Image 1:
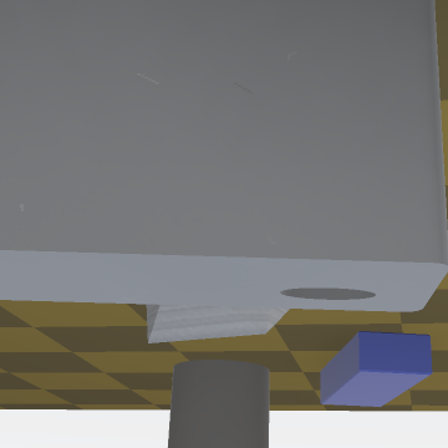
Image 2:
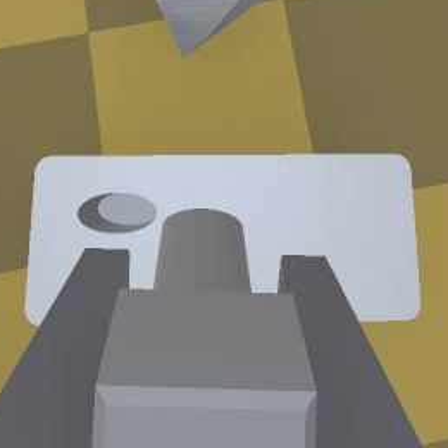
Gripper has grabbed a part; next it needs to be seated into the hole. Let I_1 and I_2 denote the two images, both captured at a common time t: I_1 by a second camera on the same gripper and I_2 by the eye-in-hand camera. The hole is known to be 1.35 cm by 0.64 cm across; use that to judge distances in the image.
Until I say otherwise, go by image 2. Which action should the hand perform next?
Tilt the part's back end 13.6° toward the top of the picture, pivoting on its tip. Twist it 2.4° counterclockwise, as seen from its back end. Move the part 14.5 mm left and 1.9 mm toward the top of the picture. Then slide it straight in.
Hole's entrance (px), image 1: (327, 293)
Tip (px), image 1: (221, 369)
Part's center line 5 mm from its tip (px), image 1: (220, 404)
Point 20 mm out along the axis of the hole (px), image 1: (328, 442)
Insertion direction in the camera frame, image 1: [0.03, -0.91, 0.42]
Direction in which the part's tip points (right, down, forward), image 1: [0.02, -0.78, 0.62]
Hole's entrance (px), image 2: (117, 213)
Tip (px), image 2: (202, 227)
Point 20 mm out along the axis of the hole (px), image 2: (107, 216)
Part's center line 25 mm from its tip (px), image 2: (202, 284)
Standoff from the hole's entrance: 11.2 mm
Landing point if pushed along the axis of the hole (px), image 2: (202, 224)
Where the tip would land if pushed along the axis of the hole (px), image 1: (224, 287)
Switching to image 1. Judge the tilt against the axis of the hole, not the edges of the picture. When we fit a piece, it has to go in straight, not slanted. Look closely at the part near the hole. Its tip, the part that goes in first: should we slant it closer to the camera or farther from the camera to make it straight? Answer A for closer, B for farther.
A
